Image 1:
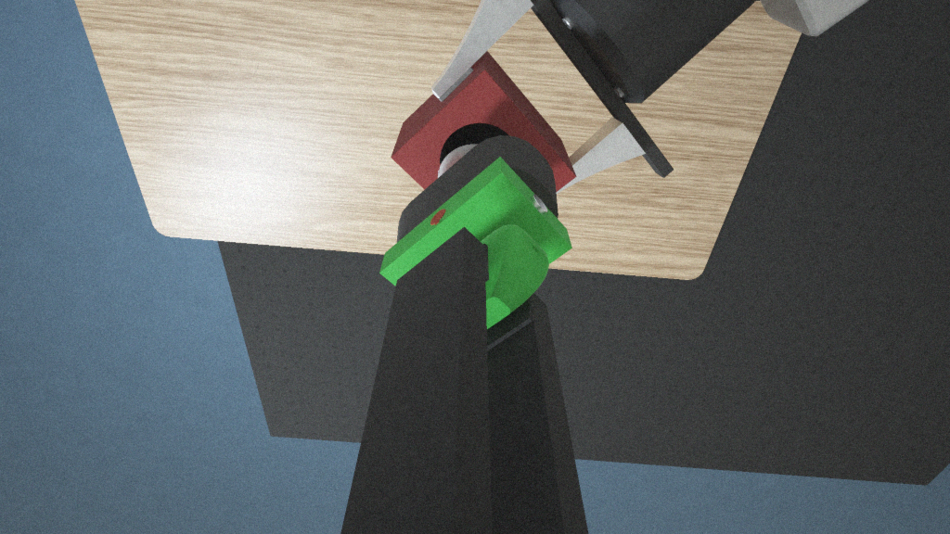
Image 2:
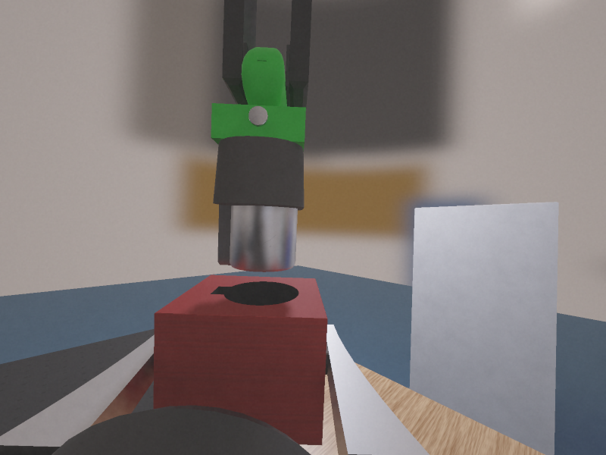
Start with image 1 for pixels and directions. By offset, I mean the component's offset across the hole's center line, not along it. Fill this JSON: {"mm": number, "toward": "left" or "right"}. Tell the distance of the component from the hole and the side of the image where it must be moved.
{"mm": 1.9, "toward": "right"}
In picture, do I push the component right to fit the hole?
Yes
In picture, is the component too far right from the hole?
No
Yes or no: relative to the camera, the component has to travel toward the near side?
Yes
